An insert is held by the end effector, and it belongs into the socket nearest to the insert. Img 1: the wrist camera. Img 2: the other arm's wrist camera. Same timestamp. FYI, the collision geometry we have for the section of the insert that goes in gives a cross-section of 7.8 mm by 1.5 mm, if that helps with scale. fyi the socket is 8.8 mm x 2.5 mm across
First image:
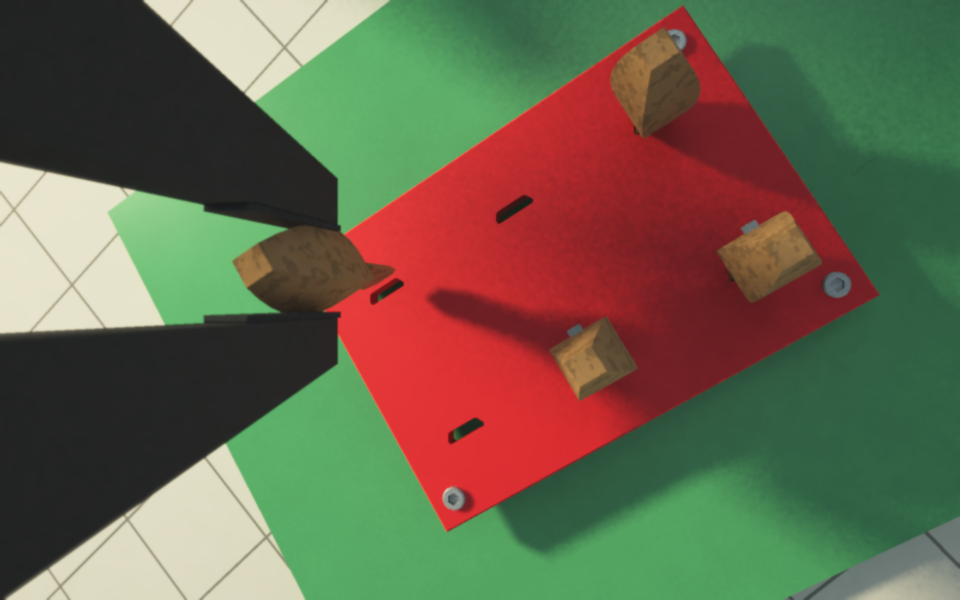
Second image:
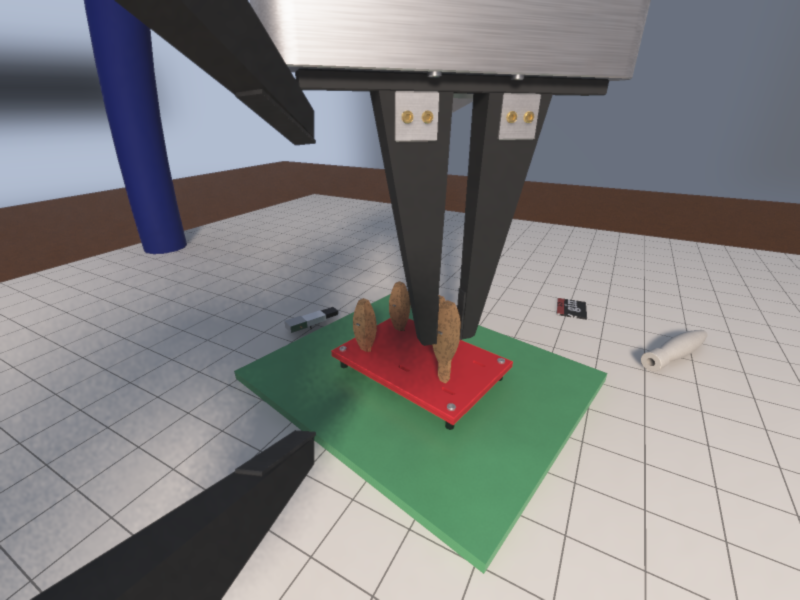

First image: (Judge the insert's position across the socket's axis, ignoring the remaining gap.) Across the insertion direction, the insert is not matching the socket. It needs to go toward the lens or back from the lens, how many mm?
Back from the lens, 1.7 mm.

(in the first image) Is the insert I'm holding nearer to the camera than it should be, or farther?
It's nearer than it should be.

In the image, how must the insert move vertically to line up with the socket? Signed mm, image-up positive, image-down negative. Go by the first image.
-2.8 mm
